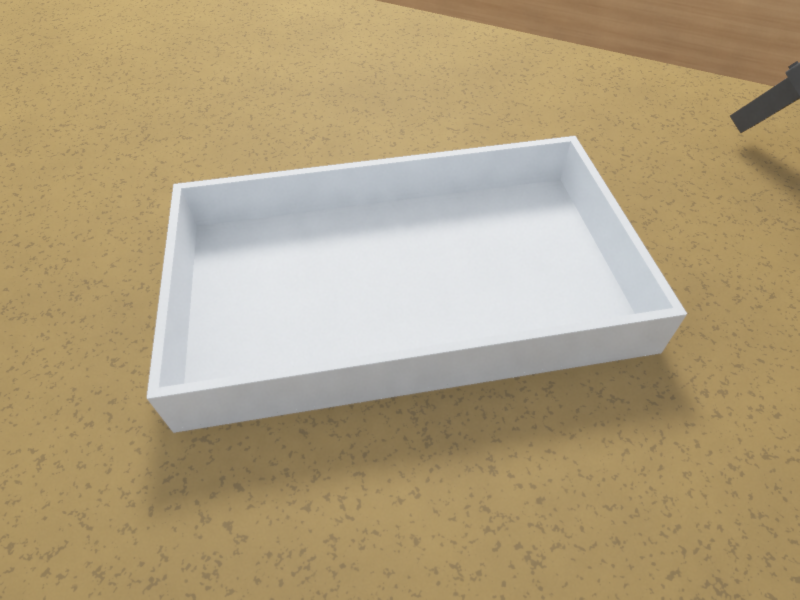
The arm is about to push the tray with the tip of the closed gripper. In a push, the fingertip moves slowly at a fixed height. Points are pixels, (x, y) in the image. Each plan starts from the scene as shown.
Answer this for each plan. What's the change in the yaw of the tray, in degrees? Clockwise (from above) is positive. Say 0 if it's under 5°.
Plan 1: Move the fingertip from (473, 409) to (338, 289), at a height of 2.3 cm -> 22
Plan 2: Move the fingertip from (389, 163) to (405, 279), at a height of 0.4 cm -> 0
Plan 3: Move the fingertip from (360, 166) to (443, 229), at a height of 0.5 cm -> 22
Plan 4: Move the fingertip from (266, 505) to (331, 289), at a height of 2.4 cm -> 13
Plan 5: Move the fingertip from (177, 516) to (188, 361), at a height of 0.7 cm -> 12
